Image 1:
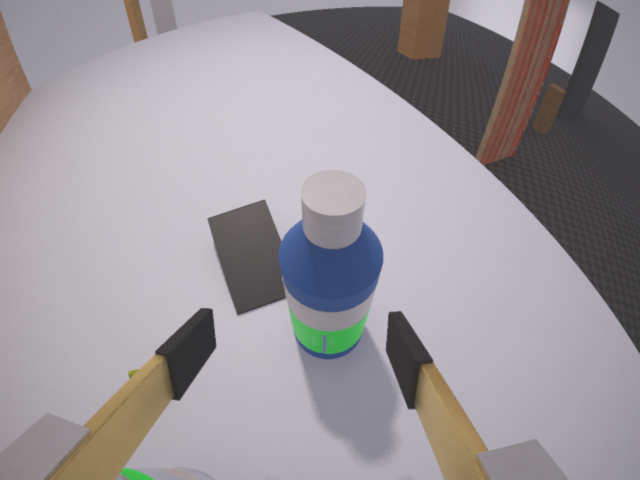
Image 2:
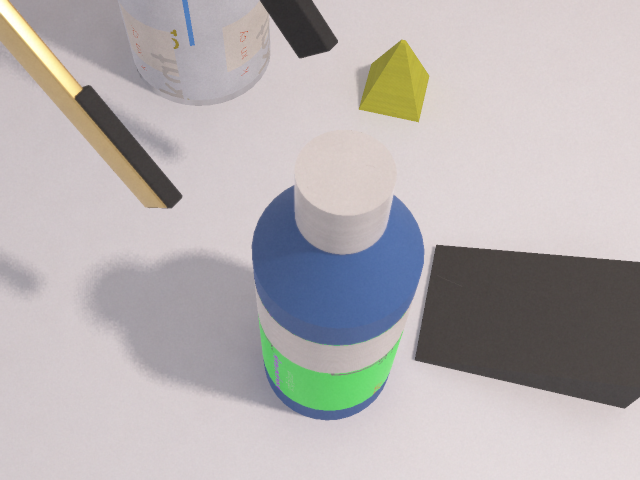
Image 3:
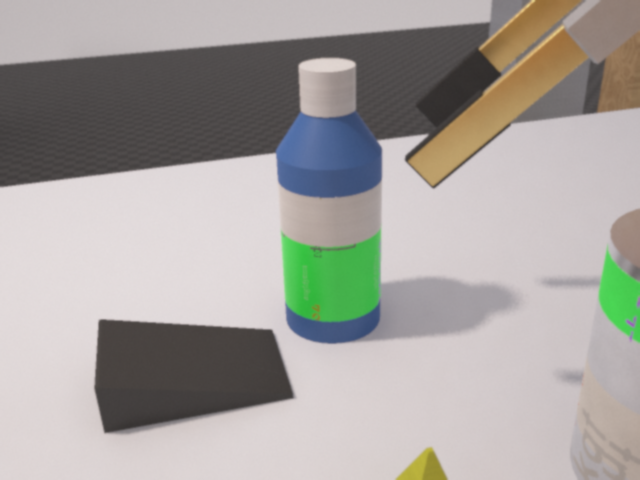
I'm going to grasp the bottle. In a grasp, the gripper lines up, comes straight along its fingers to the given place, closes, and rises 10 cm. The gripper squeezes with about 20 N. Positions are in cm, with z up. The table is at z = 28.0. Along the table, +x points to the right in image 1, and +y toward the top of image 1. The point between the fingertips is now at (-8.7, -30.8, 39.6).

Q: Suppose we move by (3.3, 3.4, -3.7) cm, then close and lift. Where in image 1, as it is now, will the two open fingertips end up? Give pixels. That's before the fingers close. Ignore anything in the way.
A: (298, 299) and (424, 298)

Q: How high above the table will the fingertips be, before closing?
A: 7.9 cm

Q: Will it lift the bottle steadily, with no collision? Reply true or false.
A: false
